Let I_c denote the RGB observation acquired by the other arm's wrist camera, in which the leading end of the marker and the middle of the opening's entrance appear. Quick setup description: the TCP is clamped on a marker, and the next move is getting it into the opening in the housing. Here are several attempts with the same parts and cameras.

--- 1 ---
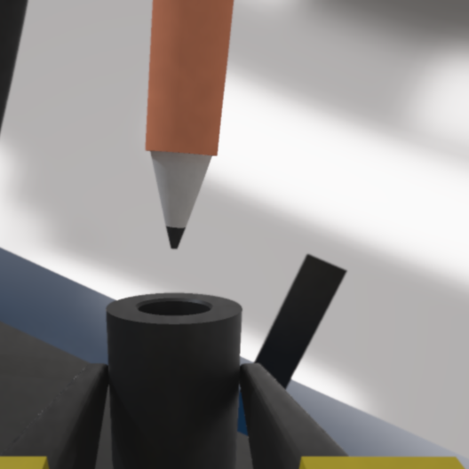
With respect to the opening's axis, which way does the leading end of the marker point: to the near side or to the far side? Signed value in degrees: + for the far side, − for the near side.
5

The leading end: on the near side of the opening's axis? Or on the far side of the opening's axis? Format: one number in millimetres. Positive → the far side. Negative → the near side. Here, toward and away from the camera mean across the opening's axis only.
1.6

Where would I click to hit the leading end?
(174, 248)

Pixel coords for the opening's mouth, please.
(174, 306)

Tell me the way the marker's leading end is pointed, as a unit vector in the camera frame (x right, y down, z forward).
[-0.08, 0.94, 0.34]

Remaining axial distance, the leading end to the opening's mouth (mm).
11.4 mm

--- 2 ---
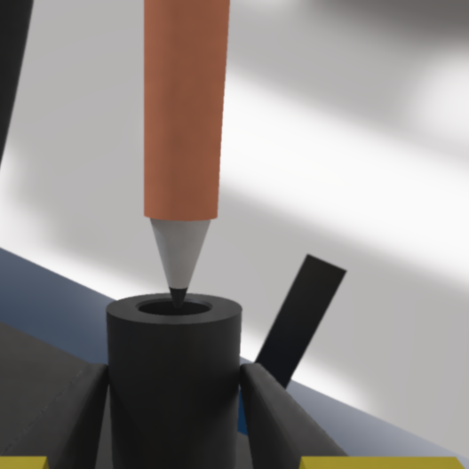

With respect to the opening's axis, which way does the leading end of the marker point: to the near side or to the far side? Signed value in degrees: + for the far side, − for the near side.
6

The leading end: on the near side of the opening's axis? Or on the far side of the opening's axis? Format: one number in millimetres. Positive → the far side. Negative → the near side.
-2.0

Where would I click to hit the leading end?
(177, 307)

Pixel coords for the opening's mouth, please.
(174, 306)

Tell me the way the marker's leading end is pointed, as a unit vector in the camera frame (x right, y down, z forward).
[-0.02, 0.94, 0.35]

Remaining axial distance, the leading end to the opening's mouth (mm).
0.2 mm

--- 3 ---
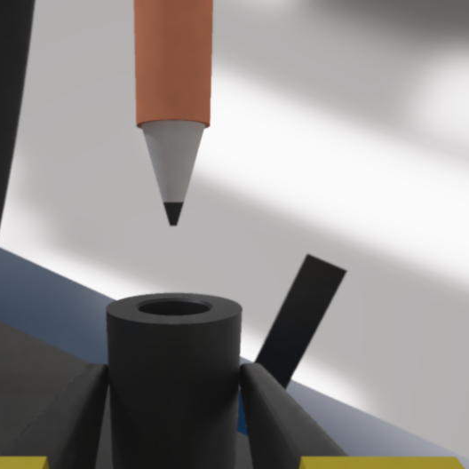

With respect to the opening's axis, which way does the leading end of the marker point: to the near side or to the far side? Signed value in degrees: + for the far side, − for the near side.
0

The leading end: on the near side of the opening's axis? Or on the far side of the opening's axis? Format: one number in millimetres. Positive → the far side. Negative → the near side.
-0.3

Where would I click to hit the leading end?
(173, 225)

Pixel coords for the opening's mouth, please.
(174, 306)

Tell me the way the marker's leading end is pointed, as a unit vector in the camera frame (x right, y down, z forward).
[0.00, 0.97, 0.26]

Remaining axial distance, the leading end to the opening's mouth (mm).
15.9 mm

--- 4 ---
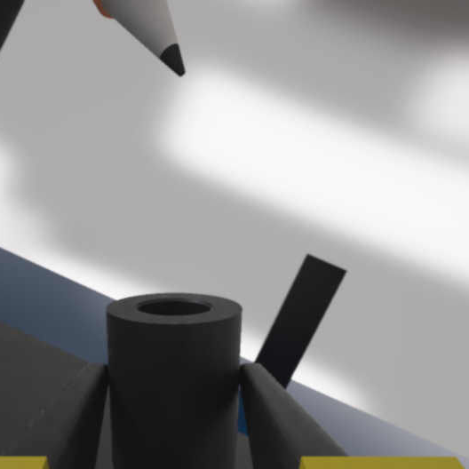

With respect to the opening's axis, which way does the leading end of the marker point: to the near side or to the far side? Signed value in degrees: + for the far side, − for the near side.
-12

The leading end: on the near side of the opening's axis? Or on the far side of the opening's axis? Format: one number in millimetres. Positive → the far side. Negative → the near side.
0.8

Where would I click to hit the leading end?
(182, 74)

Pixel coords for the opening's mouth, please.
(174, 306)

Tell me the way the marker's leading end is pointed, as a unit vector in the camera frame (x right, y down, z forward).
[0.53, 0.85, 0.05]

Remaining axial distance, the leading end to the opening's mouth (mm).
42.3 mm
